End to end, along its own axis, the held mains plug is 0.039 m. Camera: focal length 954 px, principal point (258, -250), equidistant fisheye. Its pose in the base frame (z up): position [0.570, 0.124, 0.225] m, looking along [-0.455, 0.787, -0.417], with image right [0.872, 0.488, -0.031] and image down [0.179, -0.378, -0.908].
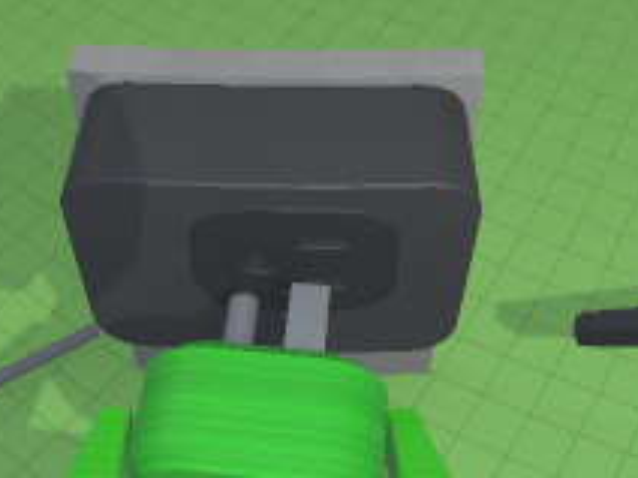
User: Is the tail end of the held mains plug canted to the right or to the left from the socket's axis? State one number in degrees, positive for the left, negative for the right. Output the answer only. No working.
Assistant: +4
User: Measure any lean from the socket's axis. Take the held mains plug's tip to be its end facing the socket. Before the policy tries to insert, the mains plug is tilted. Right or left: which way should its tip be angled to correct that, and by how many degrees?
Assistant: Left, 4 degrees
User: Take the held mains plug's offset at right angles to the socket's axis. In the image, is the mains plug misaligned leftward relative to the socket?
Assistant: Yes
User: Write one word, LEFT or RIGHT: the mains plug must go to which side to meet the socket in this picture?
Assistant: RIGHT
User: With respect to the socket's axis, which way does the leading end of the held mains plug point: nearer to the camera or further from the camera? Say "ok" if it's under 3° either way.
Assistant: ok
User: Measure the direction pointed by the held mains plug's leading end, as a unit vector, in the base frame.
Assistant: [-0.38, 0.93, 0.00]
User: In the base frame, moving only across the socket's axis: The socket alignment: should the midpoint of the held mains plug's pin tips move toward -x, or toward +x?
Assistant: +x
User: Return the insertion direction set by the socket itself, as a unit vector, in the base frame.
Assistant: [-0.44, 0.90, 0.00]
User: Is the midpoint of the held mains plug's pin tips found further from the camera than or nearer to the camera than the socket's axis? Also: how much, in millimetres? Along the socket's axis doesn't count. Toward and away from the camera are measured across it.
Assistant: Further, 4.7 mm
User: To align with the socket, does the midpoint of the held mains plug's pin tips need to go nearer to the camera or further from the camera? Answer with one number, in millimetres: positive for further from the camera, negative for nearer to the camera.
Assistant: -4.7
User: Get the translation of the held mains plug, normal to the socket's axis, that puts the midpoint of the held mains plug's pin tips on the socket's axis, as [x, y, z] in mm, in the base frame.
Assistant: [2.1, 1.0, 4.7]
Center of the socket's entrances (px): (293, 264)
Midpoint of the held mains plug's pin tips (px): (279, 302)
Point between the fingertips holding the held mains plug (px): (258, 431)
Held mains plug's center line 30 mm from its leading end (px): (257, 455)
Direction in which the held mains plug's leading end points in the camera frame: [0.12, -0.42, 0.90]
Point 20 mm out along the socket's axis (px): (290, 363)
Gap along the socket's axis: 4.9 mm
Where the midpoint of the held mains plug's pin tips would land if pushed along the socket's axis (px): (280, 279)
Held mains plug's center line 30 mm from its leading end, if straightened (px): (271, 456)
